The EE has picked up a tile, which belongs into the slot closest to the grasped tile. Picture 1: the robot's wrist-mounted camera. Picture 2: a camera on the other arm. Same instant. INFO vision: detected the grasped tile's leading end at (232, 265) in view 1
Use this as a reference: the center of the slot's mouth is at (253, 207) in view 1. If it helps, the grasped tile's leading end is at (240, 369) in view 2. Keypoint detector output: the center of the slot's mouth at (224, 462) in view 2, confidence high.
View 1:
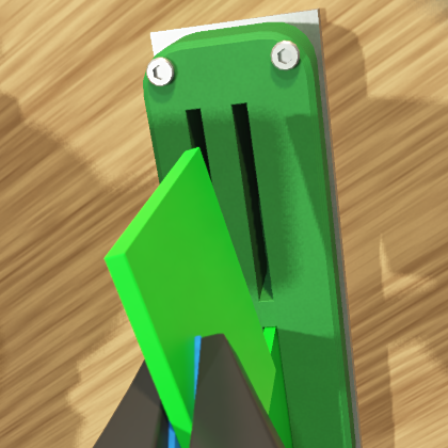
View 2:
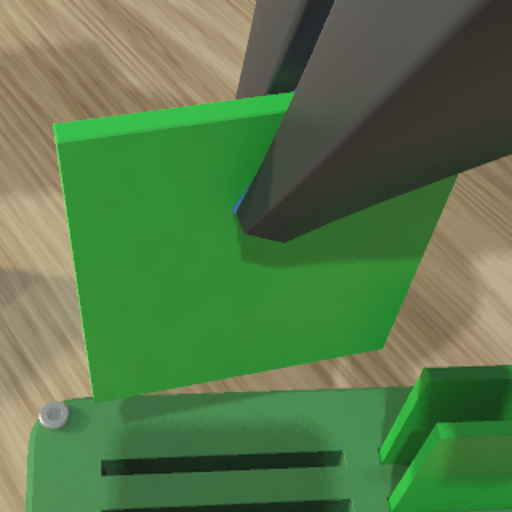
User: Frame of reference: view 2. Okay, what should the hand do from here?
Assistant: Twist the tile 10 deg clockwise, as seen from its rear end. Then slide it straight in.
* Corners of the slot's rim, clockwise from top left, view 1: (231, 105), (246, 103), (273, 300), (259, 301)
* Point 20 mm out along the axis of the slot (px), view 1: (242, 237)
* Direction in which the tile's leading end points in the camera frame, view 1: [0.15, -0.37, 0.92]
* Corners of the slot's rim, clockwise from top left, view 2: (101, 459), (343, 450), (345, 465), (101, 475)
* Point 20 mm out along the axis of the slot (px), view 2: (232, 414)
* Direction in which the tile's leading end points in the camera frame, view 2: [-0.05, 0.49, 0.87]
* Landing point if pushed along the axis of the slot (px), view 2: (225, 462)
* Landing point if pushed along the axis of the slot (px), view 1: (253, 207)
